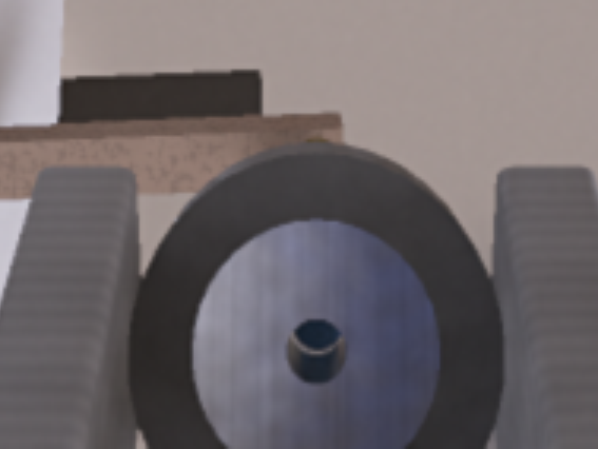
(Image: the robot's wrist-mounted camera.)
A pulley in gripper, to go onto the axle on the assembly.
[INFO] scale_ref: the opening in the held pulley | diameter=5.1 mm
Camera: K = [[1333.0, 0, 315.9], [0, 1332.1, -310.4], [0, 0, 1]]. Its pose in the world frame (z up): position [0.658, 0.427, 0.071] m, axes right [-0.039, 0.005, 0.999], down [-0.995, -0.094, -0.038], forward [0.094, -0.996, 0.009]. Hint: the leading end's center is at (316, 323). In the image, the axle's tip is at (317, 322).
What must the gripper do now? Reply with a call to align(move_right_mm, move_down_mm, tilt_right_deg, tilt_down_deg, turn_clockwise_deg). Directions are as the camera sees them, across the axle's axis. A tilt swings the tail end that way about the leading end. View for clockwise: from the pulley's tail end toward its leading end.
align(0.1, -0.1, 0, 0, 0)
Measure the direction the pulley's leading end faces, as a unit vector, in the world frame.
[-0.13, -0.99, 0.00]
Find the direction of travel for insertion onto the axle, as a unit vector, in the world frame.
[-0.13, -0.99, 0.00]
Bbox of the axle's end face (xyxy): [291, 294, 343, 350]
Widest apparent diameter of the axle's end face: 56 px
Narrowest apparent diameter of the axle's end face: 52 px
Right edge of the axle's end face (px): (343, 322)
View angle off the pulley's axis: 13°
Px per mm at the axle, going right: 10.9
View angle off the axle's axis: 13°
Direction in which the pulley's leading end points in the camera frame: [0.00, 0.22, 0.97]
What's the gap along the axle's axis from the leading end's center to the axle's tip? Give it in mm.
Can't tell exactly from nearly end-on: roughly 0 to 2 mm. A side view would settle it.
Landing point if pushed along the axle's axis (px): (316, 323)
